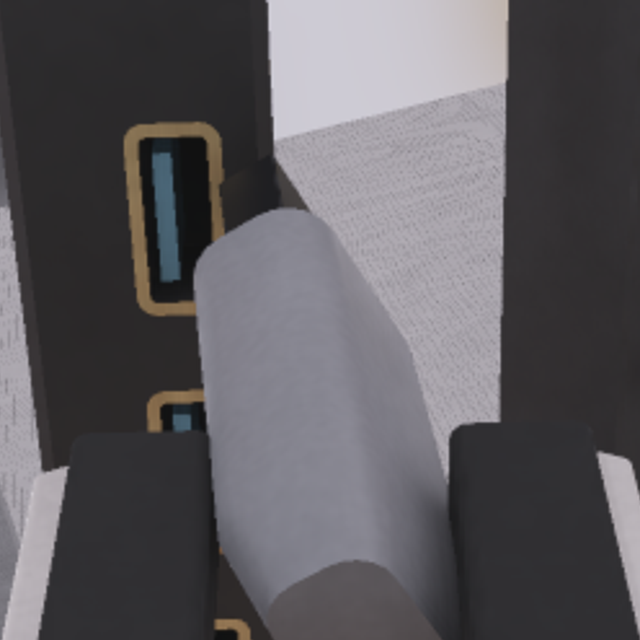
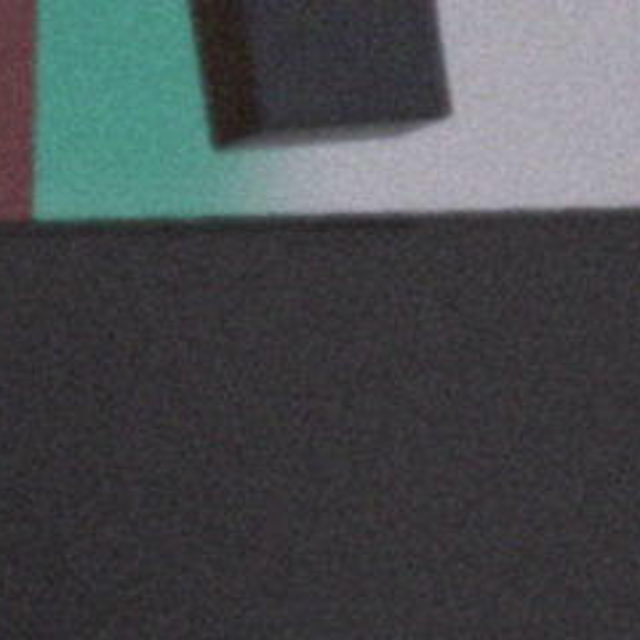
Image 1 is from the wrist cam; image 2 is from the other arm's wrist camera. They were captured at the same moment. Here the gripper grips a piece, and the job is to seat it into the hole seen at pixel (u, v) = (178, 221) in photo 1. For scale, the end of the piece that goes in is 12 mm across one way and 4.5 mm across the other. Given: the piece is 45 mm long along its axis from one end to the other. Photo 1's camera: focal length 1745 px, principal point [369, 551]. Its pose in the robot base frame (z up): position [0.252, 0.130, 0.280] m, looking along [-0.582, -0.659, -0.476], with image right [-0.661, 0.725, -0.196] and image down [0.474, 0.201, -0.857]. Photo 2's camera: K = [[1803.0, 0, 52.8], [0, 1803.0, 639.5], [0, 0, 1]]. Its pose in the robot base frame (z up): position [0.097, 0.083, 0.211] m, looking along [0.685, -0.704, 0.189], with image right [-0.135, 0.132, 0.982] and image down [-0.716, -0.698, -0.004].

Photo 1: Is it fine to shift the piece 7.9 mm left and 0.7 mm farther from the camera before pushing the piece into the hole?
Not yet. Swing the piece's rear end 4 degrees left and 8 degrees closer to the camera, pivoting on its tip. Turn it 29 degrees clockwise, as seen from its rear end. Then make that move, and push it straight in.
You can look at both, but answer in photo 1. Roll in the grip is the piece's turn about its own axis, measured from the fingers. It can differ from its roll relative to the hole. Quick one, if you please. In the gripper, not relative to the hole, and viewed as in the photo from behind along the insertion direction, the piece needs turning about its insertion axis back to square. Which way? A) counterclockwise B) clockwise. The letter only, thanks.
B
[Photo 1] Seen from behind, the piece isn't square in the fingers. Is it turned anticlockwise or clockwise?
anticlockwise
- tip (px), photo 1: [288, 232]
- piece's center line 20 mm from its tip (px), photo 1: [317, 386]
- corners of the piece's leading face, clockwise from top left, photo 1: [216, 183], [271, 150], [357, 279], [304, 309]
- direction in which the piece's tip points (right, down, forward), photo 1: [-0.13, -0.62, 0.78]
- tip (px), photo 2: [334, 135]
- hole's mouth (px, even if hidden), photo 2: [310, 236]
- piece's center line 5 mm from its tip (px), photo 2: [318, 32]
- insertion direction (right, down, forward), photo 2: [0.02, 1.00, 0.03]
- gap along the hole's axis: 3.3 mm
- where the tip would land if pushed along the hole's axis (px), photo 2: [335, 204]
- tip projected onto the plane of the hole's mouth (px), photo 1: [287, 217]
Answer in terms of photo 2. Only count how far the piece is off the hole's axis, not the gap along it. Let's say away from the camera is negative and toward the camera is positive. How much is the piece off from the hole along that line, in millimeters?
+7.8 mm
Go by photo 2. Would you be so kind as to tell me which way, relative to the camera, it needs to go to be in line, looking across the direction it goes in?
Away from the camera
